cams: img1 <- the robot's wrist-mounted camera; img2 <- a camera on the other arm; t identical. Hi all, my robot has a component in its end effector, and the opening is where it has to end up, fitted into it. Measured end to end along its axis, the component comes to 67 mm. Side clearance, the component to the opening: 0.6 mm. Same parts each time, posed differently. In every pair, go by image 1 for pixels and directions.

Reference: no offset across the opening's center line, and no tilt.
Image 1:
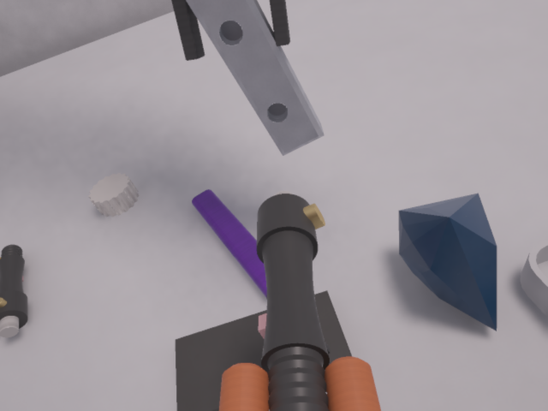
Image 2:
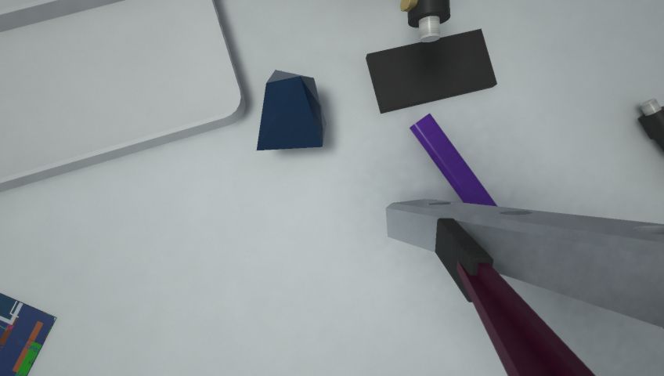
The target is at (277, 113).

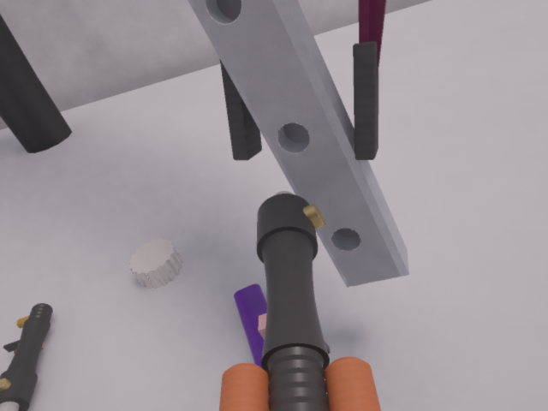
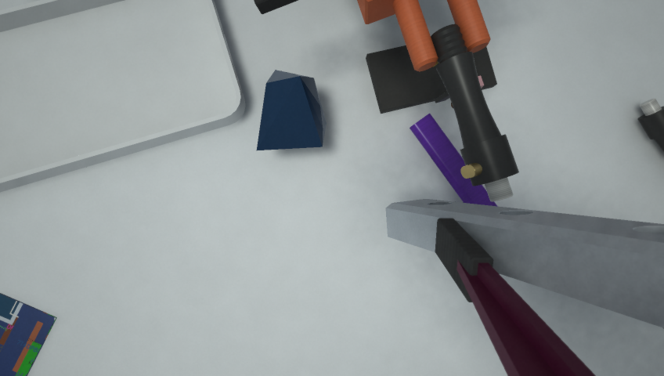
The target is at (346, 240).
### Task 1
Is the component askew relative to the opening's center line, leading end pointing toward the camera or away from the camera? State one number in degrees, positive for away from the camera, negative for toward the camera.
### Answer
-1

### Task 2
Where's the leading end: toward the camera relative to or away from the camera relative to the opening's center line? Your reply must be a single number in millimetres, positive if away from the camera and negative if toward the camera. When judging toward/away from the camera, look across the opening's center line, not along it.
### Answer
-11.0

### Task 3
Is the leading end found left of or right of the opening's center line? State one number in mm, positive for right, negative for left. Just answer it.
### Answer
-22.6

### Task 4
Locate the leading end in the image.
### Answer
(283, 201)

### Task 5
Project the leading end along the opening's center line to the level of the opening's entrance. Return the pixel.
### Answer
(285, 197)

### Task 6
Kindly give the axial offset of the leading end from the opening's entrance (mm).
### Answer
2.3 mm

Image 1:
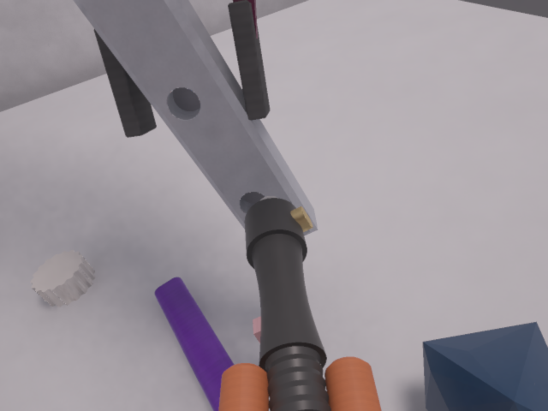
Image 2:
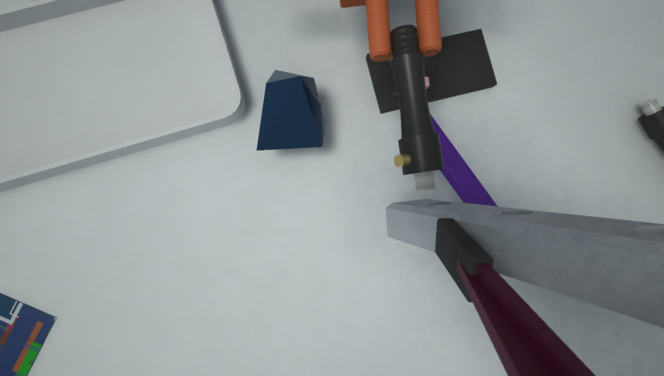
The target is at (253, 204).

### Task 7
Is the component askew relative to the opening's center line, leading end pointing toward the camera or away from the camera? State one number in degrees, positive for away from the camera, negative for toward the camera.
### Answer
-2

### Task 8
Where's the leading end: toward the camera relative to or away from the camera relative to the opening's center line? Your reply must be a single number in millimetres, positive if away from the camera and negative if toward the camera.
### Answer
-3.3

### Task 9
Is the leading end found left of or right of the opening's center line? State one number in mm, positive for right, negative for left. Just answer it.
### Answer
5.5

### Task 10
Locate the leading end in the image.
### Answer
(270, 206)

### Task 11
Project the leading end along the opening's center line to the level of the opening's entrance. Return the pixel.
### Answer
(269, 196)

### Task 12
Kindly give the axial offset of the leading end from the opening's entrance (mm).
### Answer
6.2 mm
